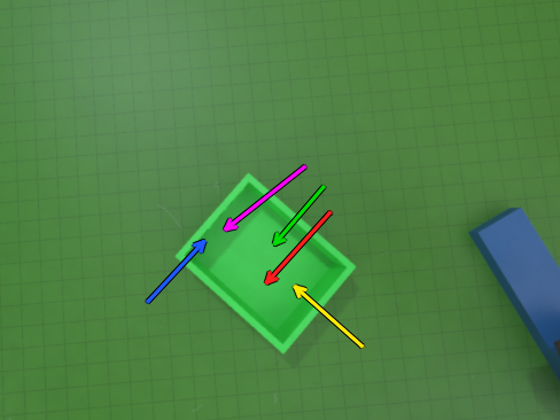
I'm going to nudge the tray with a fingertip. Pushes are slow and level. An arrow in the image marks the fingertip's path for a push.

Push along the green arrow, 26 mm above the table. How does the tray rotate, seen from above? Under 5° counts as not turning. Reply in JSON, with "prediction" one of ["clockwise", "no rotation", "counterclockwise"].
{"prediction": "no rotation"}
